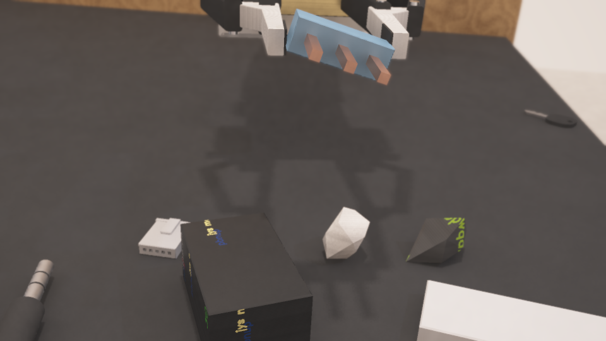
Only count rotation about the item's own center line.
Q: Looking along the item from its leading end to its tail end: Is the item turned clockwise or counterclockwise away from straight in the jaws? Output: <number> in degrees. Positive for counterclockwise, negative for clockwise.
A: -17
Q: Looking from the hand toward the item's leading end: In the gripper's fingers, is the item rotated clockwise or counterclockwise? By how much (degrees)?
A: counterclockwise, 17°
